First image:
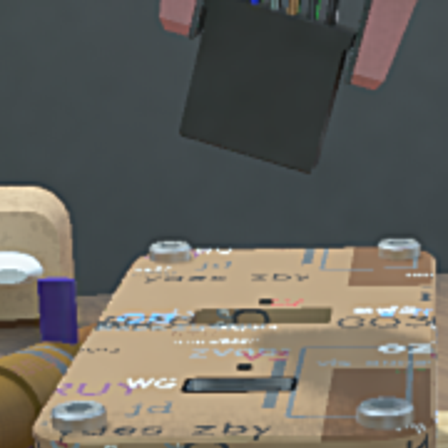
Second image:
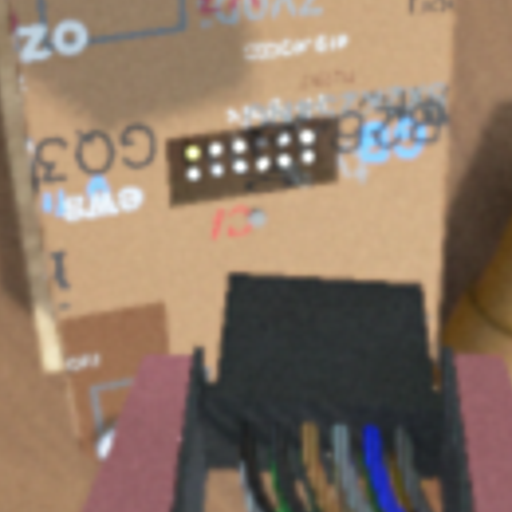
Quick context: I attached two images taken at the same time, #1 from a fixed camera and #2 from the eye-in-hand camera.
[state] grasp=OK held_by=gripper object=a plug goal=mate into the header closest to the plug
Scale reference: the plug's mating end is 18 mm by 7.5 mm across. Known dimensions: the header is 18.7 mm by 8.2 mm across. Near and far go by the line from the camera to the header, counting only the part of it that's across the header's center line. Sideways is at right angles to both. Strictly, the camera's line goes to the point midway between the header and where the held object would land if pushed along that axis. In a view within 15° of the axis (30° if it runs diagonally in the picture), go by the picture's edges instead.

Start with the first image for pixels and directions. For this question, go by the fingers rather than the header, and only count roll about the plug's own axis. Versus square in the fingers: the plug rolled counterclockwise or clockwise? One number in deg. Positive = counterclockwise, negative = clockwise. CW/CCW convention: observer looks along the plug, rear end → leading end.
-4
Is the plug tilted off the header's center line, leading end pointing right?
No
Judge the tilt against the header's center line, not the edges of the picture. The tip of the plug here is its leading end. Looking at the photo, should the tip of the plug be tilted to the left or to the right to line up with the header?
To the right.
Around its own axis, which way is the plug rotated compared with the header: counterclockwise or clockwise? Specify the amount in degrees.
4 degrees clockwise
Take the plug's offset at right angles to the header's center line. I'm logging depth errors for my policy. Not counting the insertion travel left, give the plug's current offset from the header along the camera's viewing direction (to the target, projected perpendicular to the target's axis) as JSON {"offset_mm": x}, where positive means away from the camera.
{"offset_mm": 5}
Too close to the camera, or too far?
Too far.
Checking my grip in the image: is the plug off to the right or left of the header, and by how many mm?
Left, 1 mm
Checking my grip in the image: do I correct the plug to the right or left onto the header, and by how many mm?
Right, 1 mm
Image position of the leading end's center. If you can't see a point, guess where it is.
(248, 151)
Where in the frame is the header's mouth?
(261, 316)
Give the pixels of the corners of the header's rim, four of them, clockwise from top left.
(195, 309), (332, 307), (329, 323), (188, 325)
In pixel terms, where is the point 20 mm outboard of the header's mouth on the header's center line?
(255, 165)
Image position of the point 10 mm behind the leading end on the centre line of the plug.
(267, 76)
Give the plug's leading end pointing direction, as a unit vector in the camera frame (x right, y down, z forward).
[-0.27, 0.89, 0.38]
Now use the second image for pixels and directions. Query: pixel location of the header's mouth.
(254, 161)
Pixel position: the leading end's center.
(323, 308)
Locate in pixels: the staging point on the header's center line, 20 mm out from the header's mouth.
(306, 257)
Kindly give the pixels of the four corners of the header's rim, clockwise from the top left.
(164, 139), (339, 114), (338, 182), (170, 208)
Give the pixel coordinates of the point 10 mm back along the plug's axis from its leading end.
(323, 375)
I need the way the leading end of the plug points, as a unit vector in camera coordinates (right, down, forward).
[0.00, -0.62, 0.78]
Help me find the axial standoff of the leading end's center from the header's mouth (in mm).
21
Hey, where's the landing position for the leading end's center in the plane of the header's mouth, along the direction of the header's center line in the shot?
(267, 203)
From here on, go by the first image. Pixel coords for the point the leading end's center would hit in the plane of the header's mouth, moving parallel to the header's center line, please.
(255, 306)
